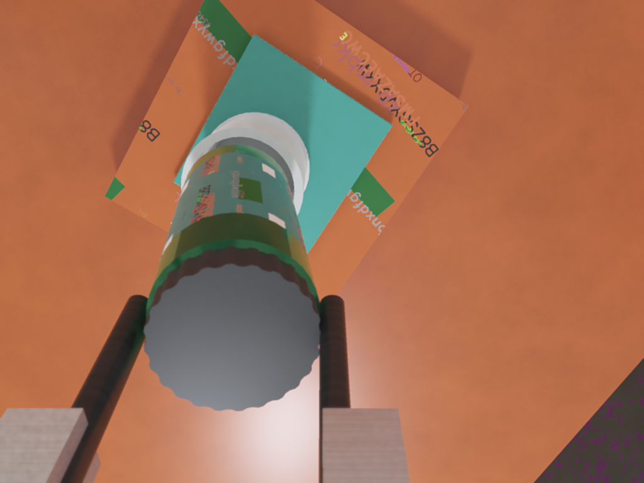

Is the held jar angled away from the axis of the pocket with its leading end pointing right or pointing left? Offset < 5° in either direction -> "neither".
Left
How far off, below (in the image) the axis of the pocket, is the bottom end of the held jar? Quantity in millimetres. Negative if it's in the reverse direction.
+0.3
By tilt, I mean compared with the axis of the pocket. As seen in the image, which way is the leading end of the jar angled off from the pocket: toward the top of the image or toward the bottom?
top
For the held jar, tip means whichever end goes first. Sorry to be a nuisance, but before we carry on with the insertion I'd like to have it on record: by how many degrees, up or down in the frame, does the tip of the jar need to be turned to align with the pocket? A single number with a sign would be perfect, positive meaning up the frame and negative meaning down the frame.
-5°
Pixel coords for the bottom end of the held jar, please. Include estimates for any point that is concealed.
(237, 195)
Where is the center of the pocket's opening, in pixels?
(242, 189)
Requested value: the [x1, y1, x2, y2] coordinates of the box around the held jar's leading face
[187, 148, 286, 239]
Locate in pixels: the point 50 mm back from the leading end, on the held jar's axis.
(236, 232)
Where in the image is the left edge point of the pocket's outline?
(190, 189)
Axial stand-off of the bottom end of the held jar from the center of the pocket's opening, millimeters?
13.0 mm
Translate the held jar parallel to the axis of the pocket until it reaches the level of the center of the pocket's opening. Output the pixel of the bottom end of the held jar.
(241, 190)
